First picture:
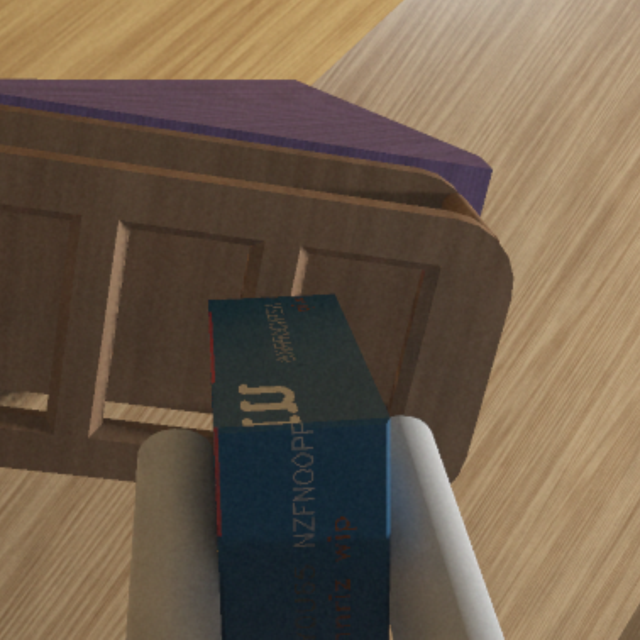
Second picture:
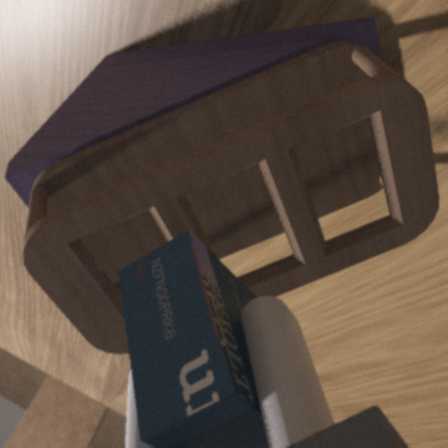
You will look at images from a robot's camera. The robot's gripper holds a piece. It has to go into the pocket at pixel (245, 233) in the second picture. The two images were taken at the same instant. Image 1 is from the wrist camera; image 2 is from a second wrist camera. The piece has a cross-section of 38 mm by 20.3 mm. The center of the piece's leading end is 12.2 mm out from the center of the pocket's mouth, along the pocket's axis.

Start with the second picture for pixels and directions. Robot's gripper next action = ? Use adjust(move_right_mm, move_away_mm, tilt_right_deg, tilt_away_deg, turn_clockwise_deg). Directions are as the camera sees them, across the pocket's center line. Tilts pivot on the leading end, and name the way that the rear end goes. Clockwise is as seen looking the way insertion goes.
adjust(17.4, -0.1, -1, -6, 11)

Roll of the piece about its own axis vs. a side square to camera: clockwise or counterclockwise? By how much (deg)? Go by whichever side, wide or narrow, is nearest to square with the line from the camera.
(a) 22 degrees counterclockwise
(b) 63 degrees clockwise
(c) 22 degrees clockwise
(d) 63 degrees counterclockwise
a
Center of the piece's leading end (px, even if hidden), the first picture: (273, 406)
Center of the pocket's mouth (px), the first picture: (174, 342)
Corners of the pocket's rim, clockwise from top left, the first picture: (129, 233), (251, 250), (215, 443), (100, 430)
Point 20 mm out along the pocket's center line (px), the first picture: (169, 410)
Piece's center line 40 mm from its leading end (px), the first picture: (305, 574)
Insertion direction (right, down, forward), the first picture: [-0.05, -0.28, 0.96]
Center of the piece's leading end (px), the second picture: (193, 284)
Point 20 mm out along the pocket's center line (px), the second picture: (266, 287)
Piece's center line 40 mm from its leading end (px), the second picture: (236, 446)
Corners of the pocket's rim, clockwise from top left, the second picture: (185, 199), (260, 167), (297, 262), (232, 289)
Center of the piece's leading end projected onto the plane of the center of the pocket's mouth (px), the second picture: (185, 251)
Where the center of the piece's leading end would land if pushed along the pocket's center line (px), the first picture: (268, 365)
